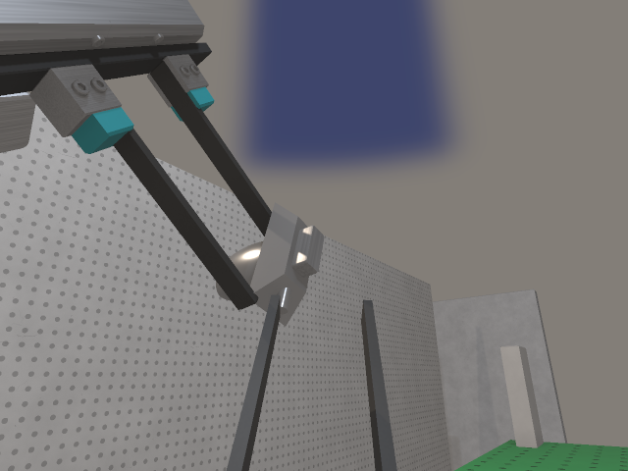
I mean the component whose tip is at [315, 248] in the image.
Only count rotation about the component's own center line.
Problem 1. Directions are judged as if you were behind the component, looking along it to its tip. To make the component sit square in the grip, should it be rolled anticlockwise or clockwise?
Anticlockwise

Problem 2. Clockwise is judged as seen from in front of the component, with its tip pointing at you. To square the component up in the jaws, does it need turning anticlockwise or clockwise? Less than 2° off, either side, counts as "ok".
Clockwise

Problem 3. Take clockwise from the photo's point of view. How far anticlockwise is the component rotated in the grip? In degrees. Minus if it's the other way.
23

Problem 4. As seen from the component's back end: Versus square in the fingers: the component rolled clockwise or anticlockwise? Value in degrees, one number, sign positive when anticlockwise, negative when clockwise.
-23
